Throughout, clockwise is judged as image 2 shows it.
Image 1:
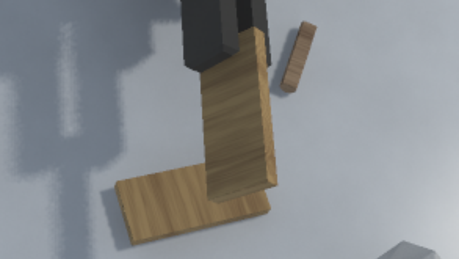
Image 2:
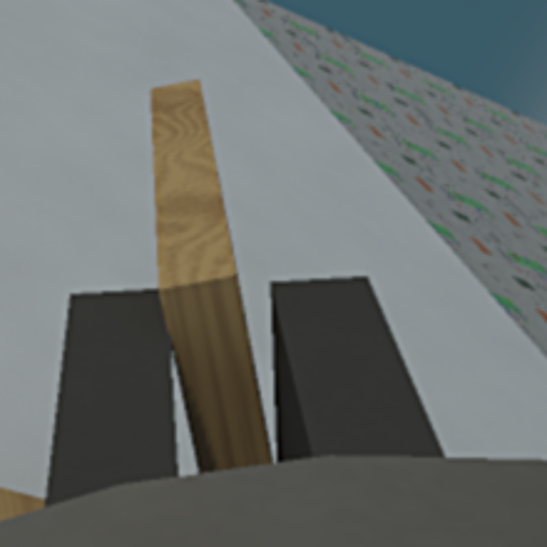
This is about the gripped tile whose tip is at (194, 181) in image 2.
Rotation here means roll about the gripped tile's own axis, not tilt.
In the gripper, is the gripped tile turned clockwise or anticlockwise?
Anticlockwise
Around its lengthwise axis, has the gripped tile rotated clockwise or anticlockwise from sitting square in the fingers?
Anticlockwise
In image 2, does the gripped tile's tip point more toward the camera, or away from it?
Away
